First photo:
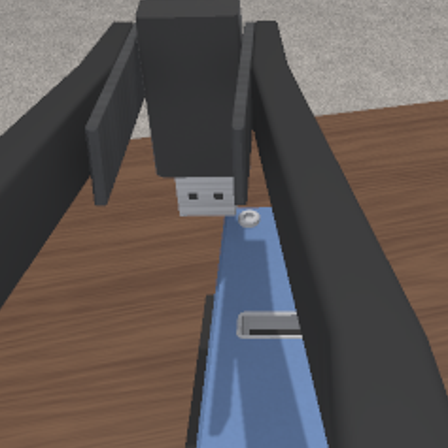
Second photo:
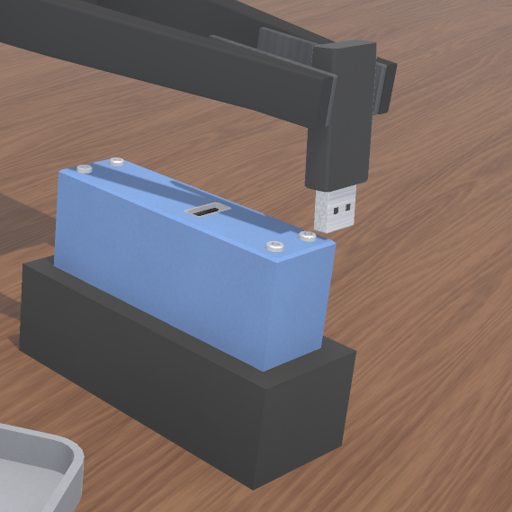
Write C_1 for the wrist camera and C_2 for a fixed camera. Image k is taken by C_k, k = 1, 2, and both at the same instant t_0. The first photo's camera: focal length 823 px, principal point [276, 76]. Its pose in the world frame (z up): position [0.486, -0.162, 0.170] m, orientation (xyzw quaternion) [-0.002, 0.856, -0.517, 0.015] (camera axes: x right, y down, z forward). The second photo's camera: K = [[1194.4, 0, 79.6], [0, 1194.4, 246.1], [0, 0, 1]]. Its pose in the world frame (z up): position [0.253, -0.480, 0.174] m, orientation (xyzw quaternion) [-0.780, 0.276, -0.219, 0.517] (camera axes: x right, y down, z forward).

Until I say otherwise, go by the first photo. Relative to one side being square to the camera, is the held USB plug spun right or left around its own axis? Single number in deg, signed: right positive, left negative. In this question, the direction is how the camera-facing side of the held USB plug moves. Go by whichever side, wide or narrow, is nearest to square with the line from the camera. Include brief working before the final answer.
Across its lower end, its midline runs from [180, 209] to [236, 208]
Square to the camera, that would run from [180, 212] to [236, 205]
So it's rolled about 8° left
Answer: -8
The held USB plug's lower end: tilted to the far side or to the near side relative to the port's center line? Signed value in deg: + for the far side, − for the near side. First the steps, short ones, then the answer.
If it were straight, the held USB plug would be seen about 53° from end-on
It's seen about 48° from end-on
Its top leans 53 - 48 = 5° to the near side, so its lower end points to the far side
Answer: 5
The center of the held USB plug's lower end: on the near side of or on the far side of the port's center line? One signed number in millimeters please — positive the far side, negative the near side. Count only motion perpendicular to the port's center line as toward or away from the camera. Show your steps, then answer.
The first photo: lower end at [208, 209], port at [276, 324]
The second photo: lower end at [333, 227], port at [207, 209]
Let g be the gap along the axis, d the offset away from the first photo's camera, and s the offset to the right in the first photo
s ≈ -11.8 mm
In the first photo it looks 24.2 mm out along the axis: 0.71 g + 0.7 d + 0.04 s = 24.2
In the second photo it looks -1.6 mm out along the axis: 0.94 g - 0.19 d - 0.27 s = -1.6
Solving: g = 1.7 mm, d = 33.5 mm
Answer: 33.5
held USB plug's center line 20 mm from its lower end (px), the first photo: [201, 134]
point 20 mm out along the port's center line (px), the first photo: [273, 236]
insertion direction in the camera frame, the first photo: [0.02, 0.89, 0.46]
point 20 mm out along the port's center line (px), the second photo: [214, 140]
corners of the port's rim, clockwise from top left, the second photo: [185, 211], [216, 203], [229, 208], [198, 216]
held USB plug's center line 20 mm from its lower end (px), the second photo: [338, 155]
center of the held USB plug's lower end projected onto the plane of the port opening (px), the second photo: [332, 234]
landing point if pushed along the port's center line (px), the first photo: [209, 216]
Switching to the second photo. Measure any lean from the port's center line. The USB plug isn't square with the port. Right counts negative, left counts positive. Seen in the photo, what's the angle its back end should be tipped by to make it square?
-4°
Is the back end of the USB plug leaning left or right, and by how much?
Left, 4°
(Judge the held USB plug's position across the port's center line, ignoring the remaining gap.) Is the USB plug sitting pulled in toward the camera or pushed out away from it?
Pulled in toward the camera, 8.0 mm.
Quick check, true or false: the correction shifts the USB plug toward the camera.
False
